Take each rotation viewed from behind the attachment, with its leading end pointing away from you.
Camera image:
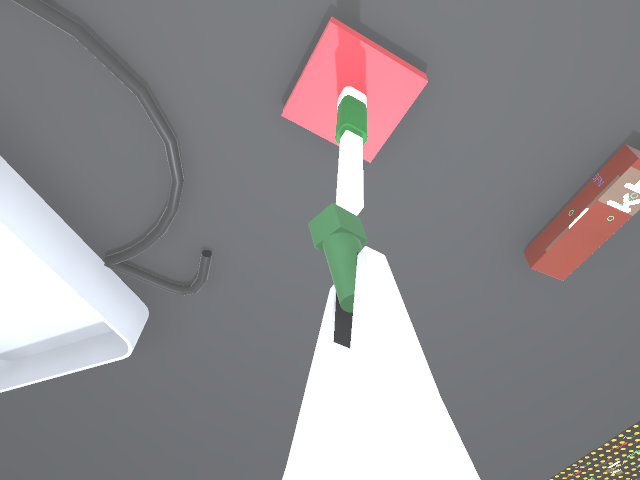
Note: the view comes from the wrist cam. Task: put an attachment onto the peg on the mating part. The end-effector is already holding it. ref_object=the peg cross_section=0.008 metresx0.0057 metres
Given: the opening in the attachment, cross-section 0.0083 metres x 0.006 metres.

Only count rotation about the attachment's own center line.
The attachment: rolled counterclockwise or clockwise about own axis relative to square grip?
Clockwise
